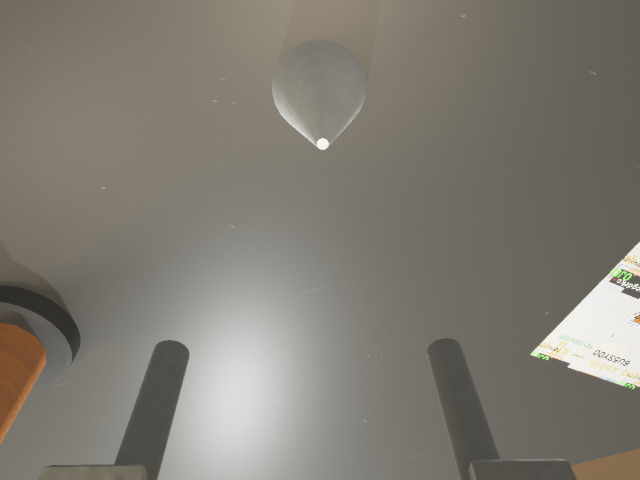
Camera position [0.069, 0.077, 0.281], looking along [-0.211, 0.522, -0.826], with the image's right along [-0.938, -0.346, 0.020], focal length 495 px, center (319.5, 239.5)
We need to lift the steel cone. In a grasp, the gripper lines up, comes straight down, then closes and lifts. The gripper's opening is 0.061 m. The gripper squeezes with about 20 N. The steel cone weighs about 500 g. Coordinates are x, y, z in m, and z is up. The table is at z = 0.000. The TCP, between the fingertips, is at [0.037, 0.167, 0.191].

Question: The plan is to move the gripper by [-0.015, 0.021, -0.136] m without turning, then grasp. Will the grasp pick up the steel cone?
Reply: No

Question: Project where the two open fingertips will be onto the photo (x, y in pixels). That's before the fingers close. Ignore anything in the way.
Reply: [261, 186] and [380, 186]
